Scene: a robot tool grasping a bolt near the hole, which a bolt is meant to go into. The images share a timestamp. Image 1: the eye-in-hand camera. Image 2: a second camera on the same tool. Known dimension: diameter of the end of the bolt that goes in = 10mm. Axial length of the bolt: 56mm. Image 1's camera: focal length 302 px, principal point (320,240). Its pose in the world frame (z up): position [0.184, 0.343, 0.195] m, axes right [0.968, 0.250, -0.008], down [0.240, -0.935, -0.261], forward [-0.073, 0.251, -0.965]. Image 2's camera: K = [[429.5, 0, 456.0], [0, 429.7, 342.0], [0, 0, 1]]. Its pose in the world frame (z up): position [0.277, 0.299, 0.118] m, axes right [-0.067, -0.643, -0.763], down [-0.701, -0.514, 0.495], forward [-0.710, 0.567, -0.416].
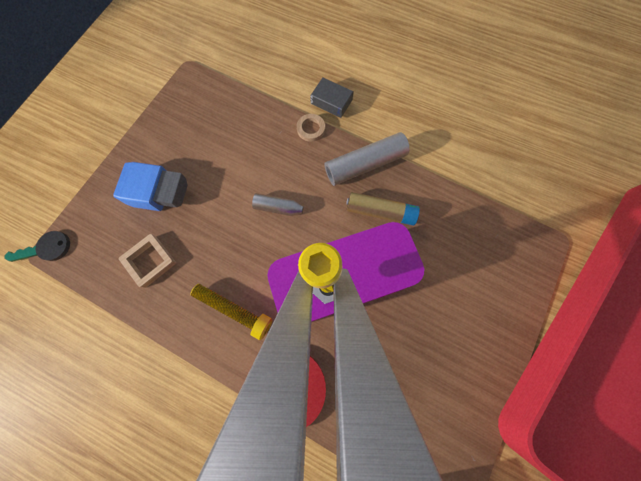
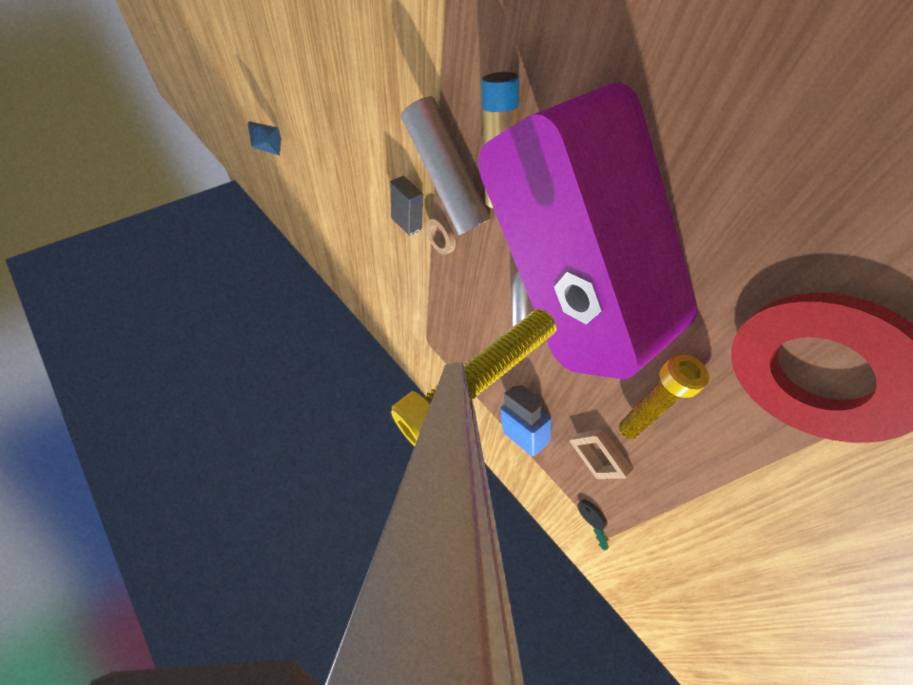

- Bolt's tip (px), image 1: (328,283)
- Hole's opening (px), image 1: (328,286)
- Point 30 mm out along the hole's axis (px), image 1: (329,279)
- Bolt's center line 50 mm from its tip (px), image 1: (321,266)
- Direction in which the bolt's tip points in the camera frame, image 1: [0.08, 0.26, 0.96]
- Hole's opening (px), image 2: (576,298)
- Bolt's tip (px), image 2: (545,320)
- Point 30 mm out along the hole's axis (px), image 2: (513,343)
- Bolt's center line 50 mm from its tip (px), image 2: (424,416)
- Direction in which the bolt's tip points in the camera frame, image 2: [0.75, -0.55, 0.38]
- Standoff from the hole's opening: 15.6 mm
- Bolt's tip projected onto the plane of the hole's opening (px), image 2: (576,298)
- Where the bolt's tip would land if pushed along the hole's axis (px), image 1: (327,286)
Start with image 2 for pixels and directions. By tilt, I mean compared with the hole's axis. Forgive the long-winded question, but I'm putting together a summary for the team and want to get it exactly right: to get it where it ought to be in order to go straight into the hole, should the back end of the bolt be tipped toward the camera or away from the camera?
Toward
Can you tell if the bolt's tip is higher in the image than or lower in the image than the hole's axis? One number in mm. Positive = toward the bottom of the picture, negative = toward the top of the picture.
+0.1
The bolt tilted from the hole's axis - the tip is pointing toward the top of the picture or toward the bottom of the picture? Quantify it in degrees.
Up, 3 degrees
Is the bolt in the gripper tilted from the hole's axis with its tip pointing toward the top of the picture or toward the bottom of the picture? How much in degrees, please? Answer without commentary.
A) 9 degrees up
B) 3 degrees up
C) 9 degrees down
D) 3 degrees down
B
